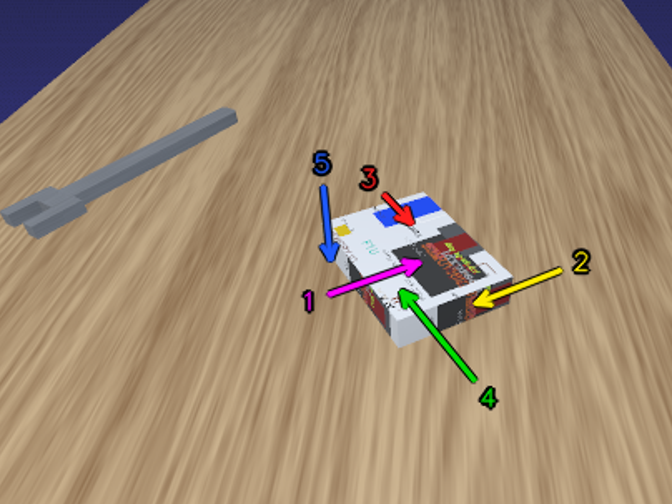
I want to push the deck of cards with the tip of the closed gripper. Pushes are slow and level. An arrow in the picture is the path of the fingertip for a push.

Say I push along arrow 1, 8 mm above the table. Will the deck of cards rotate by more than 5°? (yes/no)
no
